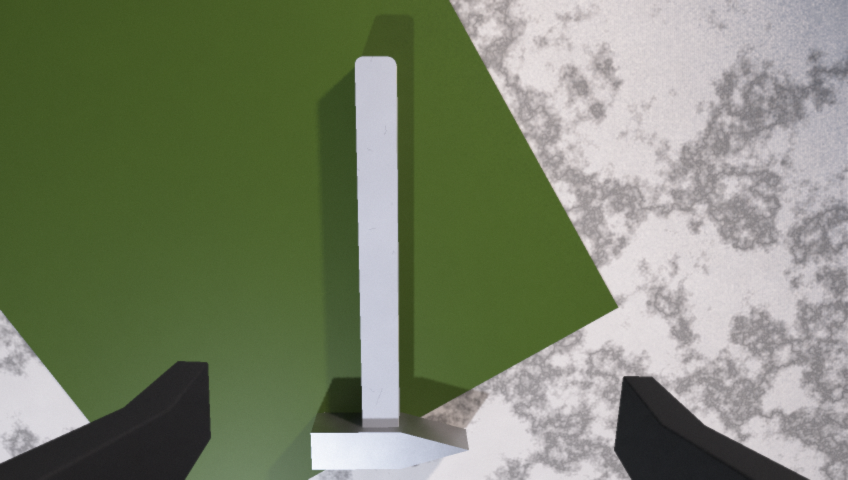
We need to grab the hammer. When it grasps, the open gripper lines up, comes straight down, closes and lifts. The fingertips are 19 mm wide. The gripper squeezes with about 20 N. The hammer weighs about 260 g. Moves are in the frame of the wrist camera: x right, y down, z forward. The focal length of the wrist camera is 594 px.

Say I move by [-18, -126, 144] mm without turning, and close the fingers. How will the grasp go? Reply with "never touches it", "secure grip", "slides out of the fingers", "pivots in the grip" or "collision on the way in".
pivots in the grip

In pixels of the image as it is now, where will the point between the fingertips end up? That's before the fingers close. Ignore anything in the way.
[382, 56]

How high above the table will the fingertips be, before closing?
7 mm

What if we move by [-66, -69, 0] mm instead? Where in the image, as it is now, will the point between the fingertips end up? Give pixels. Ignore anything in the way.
[130, 109]

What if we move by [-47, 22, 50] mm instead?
[269, 432]

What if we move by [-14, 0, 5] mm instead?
[358, 401]

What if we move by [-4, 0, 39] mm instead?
[403, 371]

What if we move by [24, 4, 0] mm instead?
[520, 423]

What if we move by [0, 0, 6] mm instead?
[416, 401]

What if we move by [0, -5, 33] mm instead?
[417, 357]

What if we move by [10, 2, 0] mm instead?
[458, 418]
